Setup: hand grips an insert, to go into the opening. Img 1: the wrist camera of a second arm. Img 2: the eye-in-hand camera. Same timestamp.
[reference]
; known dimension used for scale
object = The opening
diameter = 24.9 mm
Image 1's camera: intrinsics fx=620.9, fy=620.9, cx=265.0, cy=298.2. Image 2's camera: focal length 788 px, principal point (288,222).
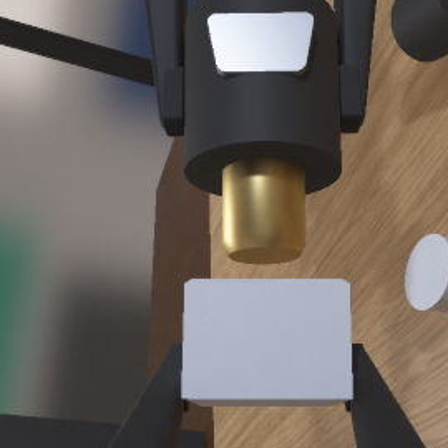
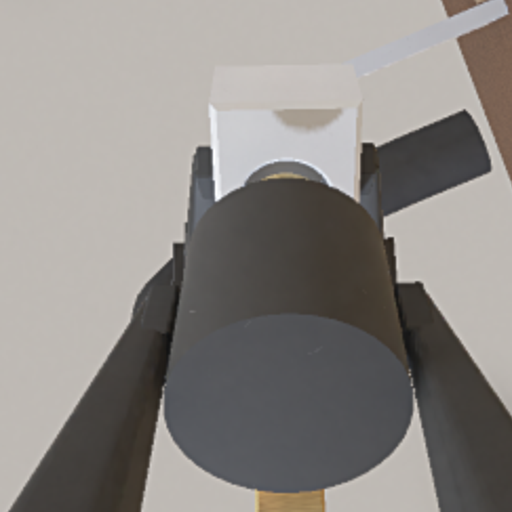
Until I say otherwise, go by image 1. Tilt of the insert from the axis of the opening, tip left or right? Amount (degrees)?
right, 1°
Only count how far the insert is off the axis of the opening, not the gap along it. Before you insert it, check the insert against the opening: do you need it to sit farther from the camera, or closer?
Closer
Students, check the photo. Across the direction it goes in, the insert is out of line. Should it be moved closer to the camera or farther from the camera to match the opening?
Closer
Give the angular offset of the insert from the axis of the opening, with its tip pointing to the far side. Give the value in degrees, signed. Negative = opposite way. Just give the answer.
2
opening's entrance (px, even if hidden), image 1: (265,294)
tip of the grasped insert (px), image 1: (264,256)
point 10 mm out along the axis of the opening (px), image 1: (265,257)
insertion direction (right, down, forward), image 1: [0.00, 0.98, -0.21]
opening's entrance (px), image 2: (286,203)
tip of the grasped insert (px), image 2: (285,207)
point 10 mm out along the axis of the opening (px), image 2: (287,222)
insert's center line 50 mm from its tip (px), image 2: (287,340)
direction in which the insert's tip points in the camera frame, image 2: [-0.01, -0.54, 0.84]
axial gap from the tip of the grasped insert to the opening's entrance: 12 mm
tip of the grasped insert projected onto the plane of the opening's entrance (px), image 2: (284,185)
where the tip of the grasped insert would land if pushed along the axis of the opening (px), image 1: (264,298)
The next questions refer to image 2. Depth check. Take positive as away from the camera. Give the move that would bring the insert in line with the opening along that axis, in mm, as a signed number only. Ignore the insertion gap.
+6
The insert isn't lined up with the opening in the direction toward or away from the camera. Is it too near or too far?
Too near
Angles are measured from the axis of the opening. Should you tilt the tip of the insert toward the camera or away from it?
away
